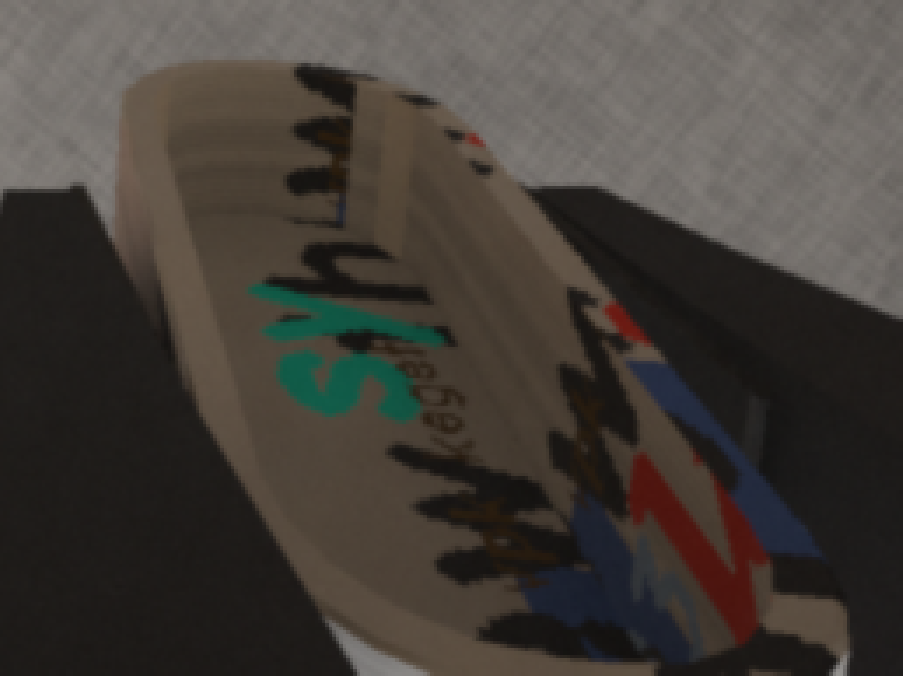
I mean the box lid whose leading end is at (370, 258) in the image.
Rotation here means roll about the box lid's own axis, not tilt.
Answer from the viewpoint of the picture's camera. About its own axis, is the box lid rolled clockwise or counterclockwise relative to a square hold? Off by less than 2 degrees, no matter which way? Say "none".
clockwise
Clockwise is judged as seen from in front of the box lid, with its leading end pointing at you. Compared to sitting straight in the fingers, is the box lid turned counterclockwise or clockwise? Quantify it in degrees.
clockwise, 9 degrees
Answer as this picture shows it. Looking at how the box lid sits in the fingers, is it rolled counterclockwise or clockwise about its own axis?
clockwise
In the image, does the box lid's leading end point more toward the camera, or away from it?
toward
